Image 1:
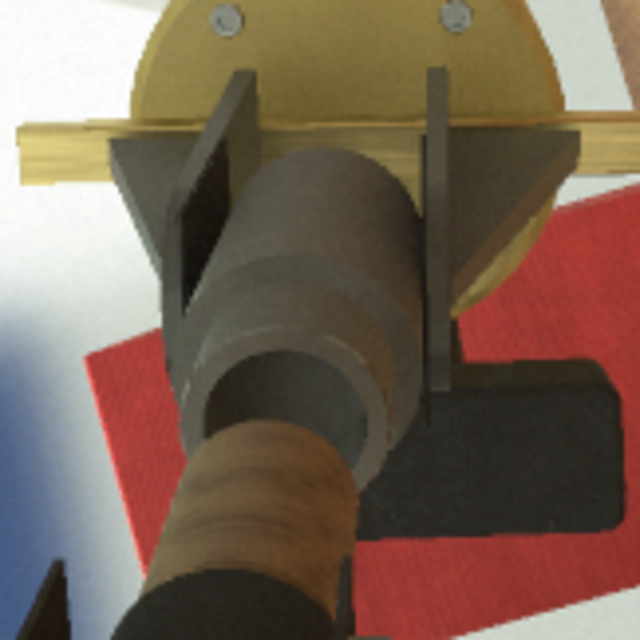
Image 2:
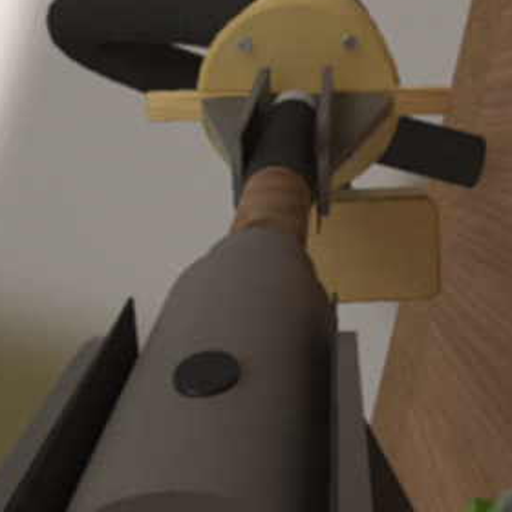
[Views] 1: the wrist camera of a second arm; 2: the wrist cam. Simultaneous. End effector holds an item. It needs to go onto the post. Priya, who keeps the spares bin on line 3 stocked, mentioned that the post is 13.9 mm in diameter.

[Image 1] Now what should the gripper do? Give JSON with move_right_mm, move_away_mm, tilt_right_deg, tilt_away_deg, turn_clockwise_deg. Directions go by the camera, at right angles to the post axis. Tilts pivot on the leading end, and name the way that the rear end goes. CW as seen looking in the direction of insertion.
{"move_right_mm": 0.0, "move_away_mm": 0.0, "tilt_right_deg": 0, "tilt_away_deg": 0, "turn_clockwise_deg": 0}
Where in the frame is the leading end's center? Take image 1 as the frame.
[284, 426]
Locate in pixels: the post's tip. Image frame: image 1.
[270, 492]
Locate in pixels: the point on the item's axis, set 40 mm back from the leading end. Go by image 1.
[320, 267]
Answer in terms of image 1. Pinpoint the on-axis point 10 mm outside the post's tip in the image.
[283, 433]
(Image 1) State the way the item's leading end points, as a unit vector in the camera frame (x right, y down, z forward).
[-0.01, 0.24, -0.97]
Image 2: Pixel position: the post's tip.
[266, 246]
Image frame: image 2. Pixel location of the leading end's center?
[258, 281]
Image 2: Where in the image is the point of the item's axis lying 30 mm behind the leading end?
[225, 429]
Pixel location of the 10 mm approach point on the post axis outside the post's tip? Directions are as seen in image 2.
[259, 277]
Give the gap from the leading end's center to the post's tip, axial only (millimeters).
11 mm
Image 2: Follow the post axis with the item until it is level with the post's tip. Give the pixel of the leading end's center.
[266, 246]
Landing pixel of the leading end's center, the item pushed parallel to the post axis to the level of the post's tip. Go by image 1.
[270, 492]
